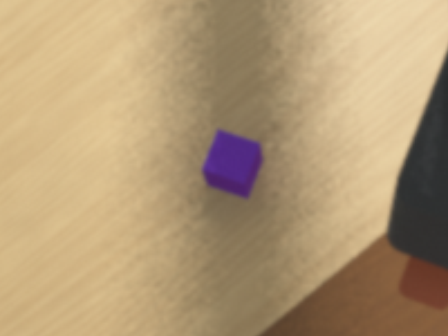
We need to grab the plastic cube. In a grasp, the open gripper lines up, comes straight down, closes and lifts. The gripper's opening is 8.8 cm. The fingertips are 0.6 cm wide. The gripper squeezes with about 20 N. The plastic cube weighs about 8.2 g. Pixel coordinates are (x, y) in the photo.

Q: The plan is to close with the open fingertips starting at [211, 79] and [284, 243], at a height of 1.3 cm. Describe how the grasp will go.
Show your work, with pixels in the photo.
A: Way in: clear.
The fingers overlap it by 0.8 cm from their tips.
They meet a corner or a slope.
That's too steep for friction to hold.
Answer: It slips out as the fingers close.
